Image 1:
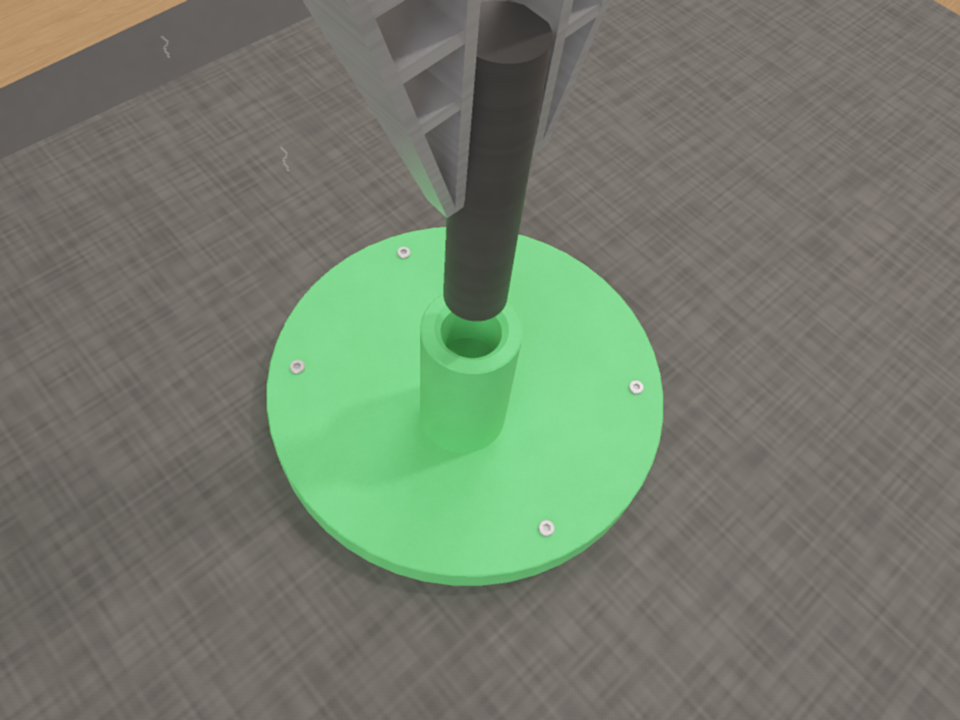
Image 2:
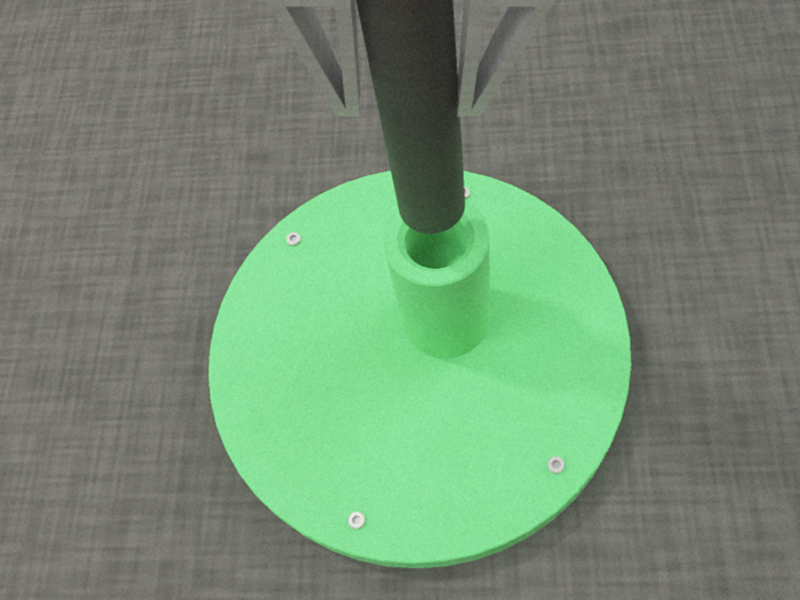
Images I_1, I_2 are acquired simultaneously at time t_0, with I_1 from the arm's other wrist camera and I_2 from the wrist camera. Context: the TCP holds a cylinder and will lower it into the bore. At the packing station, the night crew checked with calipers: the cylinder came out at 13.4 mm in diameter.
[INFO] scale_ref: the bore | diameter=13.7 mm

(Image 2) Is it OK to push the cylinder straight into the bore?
Yes. It's lined up and straight, so slide it straight in.
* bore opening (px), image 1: (471, 328)
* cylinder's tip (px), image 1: (475, 294)
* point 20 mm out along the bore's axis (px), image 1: (477, 273)
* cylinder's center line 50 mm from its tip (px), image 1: (496, 100)
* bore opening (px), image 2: (435, 237)
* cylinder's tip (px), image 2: (431, 204)
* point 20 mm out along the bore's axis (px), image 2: (428, 185)
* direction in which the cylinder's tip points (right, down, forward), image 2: [0.10, 0.43, 0.90]
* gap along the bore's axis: 12.9 mm
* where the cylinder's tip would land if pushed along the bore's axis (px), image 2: (435, 236)
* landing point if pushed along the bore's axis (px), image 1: (471, 328)
